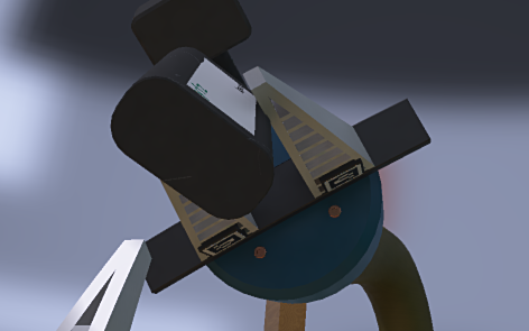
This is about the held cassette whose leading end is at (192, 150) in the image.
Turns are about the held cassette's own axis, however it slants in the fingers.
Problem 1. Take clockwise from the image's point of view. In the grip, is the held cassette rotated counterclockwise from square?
Yes
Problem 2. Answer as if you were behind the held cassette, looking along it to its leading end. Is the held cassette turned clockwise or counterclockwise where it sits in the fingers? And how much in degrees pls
Clockwise, 24°
